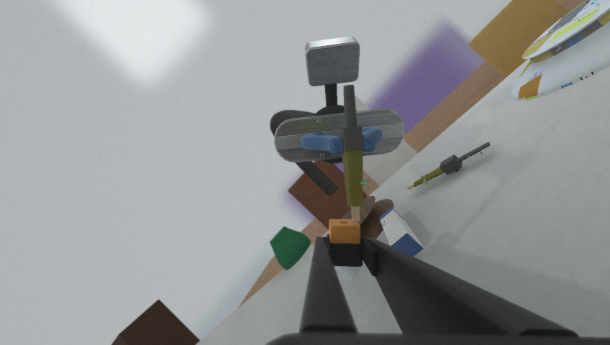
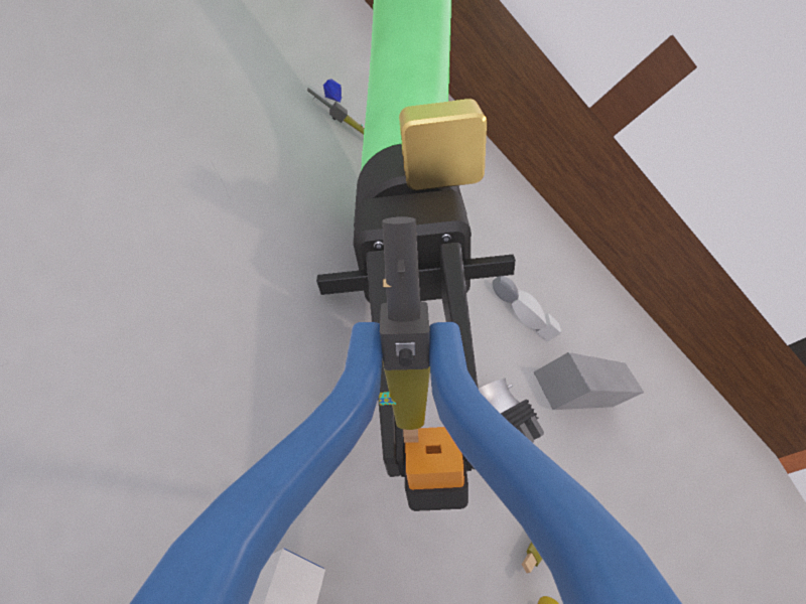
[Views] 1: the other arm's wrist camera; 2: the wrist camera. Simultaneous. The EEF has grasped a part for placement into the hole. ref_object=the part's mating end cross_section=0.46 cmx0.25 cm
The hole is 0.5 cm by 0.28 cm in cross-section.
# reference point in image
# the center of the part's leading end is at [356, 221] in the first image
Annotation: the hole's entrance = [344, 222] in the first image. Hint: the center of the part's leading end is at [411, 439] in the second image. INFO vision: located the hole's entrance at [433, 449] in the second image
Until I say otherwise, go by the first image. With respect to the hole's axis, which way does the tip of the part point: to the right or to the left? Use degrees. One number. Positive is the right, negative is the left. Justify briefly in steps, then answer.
Tip at [356, 221]
50 mm back along its center line: [351, 140]
If it were straight, that would be at [356, 139]
The difference has a component of 5.2 px to the left
At about 1.68 px/mm, that's 5.2 / 1.68 = 3.1 mm
Its back end leans asin(3.1 / 50) = 4° that way, so its tip points to the right
=> 4
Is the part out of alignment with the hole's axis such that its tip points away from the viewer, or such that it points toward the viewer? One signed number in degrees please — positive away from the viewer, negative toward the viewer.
-1
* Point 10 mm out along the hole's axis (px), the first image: [344, 206]
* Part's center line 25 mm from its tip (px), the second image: [408, 395]
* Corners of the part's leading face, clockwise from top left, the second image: [404, 435], [418, 435], [418, 442], [404, 442]
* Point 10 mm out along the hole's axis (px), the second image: [431, 432]
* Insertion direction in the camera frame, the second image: [0.10, 0.75, 0.65]
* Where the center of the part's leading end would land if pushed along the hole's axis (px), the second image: [411, 441]
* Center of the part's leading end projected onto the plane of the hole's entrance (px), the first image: [355, 224]
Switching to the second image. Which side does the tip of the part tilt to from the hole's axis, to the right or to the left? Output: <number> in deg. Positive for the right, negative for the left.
-3
